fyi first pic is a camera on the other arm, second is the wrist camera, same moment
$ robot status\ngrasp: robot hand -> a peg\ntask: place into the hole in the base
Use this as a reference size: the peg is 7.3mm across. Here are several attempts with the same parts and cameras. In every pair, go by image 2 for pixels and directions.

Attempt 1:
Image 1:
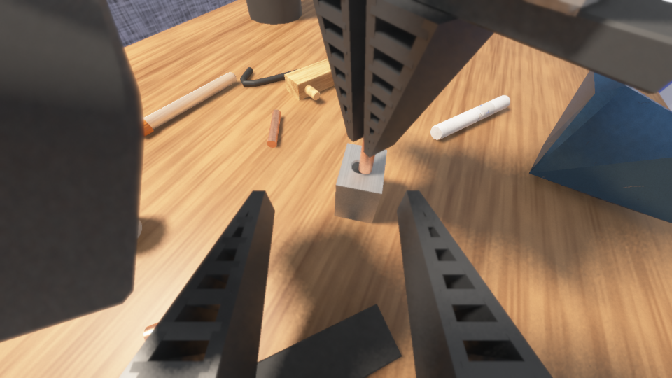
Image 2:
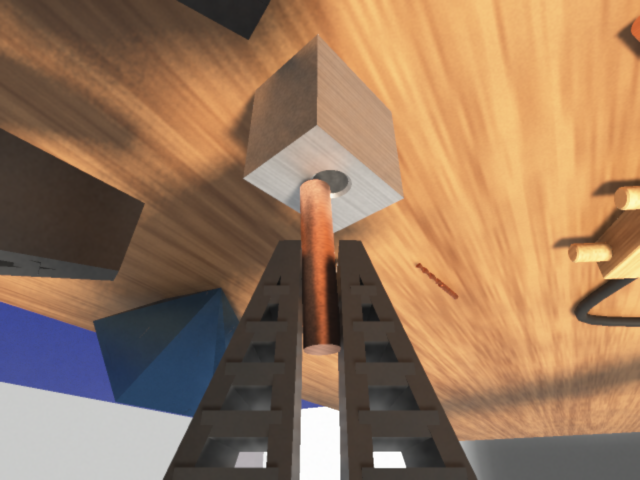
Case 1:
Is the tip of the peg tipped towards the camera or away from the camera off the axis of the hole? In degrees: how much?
Towards, 1 degree

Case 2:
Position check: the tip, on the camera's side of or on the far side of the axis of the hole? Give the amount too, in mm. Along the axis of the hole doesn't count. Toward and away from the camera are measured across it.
Far side, 1 mm

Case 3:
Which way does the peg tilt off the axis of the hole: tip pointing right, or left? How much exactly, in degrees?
Left, 3 degrees
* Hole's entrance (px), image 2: [330, 184]

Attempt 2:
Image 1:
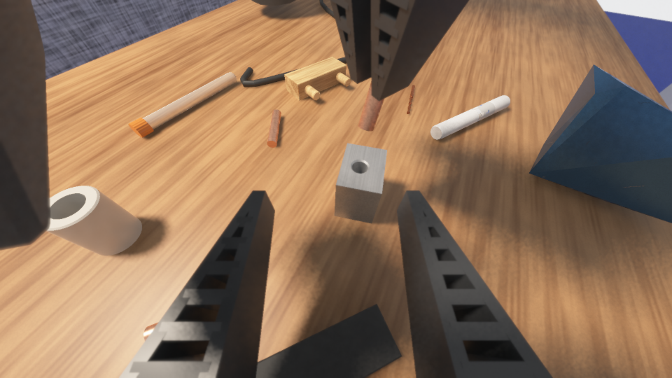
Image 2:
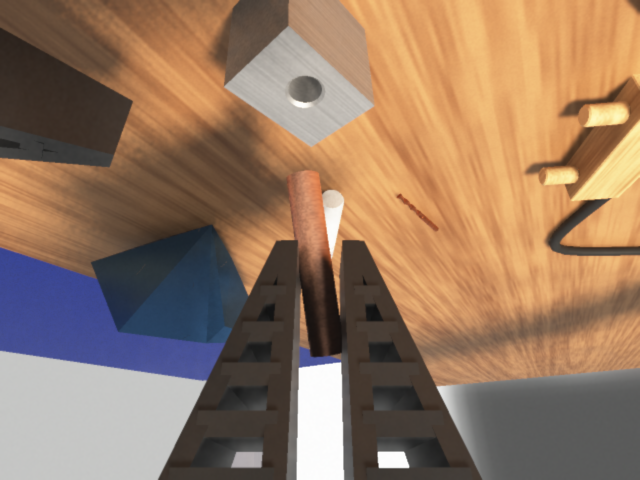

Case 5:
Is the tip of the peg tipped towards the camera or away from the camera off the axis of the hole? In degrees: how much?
Towards, 18 degrees

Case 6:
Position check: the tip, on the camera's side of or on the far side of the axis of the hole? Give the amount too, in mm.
Camera's side, 2 mm

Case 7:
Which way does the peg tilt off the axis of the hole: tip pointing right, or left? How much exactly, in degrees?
Left, 7 degrees
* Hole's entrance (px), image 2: [305, 92]

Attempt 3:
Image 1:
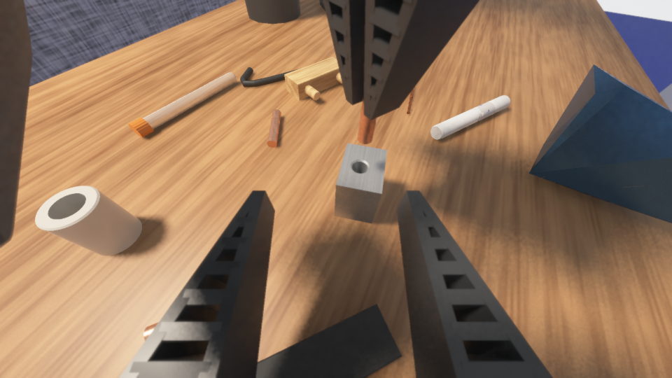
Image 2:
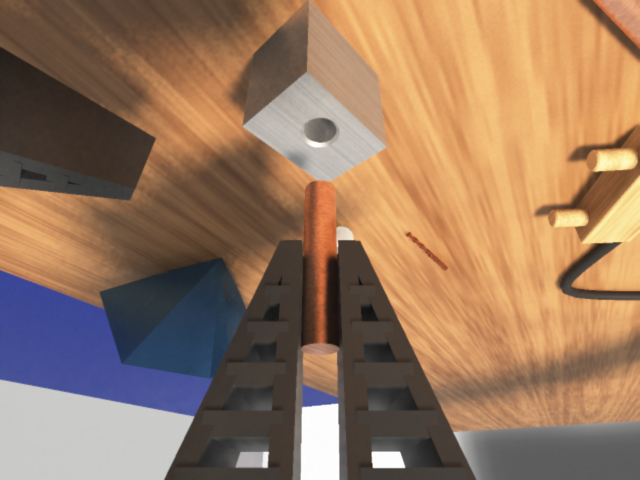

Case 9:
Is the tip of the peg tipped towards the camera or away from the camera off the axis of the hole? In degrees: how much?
0 degrees

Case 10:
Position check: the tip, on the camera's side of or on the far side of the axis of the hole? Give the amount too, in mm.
0 mm

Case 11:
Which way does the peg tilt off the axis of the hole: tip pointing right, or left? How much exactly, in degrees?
0 degrees
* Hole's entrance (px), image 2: [320, 133]
